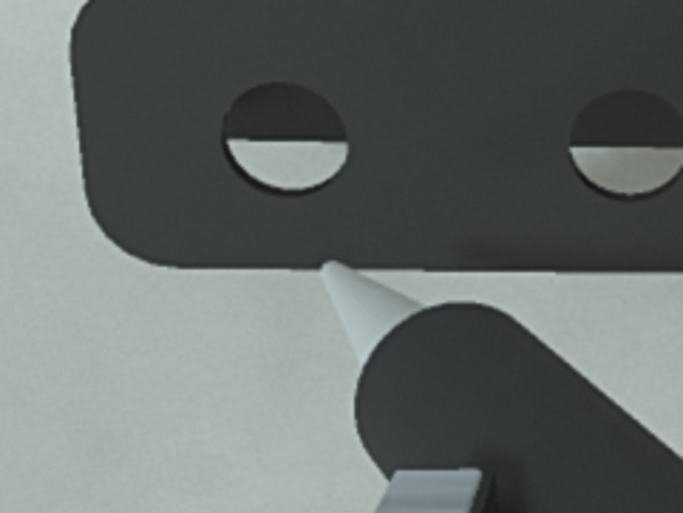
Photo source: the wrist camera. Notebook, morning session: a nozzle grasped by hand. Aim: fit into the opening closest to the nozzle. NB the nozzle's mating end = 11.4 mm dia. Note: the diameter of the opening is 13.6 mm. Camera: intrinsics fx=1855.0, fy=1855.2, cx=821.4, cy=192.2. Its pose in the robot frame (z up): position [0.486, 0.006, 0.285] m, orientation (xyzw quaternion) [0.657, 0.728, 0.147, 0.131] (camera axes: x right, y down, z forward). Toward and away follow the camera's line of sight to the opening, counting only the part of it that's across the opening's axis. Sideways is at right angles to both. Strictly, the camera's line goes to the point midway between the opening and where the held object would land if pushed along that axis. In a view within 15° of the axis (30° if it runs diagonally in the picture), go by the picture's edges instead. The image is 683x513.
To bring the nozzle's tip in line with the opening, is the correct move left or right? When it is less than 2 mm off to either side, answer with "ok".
left
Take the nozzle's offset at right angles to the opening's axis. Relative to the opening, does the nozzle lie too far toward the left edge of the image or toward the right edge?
It lies too far toward the right edge.
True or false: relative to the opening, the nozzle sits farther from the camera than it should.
True
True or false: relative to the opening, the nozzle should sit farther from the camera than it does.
False
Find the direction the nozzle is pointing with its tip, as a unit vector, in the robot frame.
[0.18, -0.45, -0.87]
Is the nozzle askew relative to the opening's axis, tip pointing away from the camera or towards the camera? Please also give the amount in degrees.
18° away
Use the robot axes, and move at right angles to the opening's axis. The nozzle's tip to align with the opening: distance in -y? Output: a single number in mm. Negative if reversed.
8.1
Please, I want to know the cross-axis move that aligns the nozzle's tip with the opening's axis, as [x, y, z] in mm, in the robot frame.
[-6.5, -8.1, 0.6]
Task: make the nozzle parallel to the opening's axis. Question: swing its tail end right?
no
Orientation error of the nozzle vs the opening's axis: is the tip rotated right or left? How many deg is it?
17° left
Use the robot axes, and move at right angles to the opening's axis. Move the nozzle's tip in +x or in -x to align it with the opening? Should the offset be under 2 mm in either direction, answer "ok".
-x
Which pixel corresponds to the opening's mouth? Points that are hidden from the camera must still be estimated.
(284, 140)
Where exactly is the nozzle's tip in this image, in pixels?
(332, 271)
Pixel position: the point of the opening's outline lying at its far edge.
(262, 192)
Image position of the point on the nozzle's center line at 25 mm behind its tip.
(399, 341)
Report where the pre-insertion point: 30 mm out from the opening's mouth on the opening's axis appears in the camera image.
(226, 254)
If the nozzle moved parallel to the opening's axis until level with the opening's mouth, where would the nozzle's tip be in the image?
(359, 199)
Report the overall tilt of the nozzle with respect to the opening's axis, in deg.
25
